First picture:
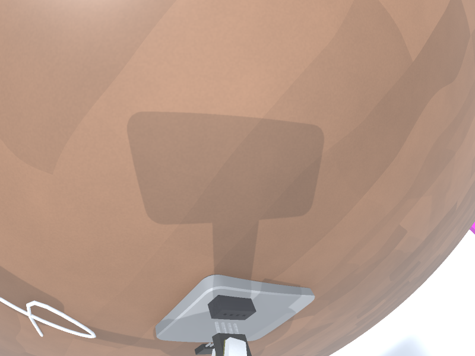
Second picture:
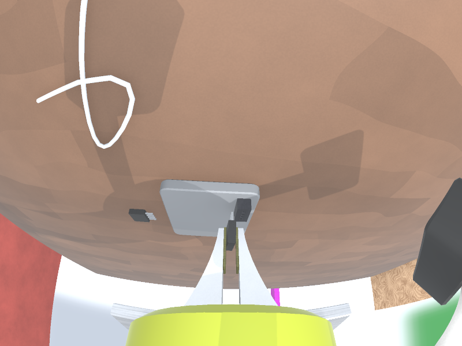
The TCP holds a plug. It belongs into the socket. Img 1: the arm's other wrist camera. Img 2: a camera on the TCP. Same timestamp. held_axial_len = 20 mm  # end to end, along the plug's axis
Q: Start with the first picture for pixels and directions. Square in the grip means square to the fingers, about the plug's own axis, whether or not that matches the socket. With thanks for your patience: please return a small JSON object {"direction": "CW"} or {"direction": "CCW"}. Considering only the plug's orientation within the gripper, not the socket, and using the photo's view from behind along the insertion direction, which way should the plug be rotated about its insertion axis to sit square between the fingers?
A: {"direction": "CCW"}
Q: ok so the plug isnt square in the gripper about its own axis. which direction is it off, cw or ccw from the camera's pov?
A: cw
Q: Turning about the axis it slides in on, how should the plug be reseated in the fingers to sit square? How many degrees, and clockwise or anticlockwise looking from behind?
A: 7 degrees anticlockwise
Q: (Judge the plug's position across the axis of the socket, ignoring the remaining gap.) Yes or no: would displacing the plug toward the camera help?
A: Yes
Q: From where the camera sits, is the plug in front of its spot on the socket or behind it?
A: behind
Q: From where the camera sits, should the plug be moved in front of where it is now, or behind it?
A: in front
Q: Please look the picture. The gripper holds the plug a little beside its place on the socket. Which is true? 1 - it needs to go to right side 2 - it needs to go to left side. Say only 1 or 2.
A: 1
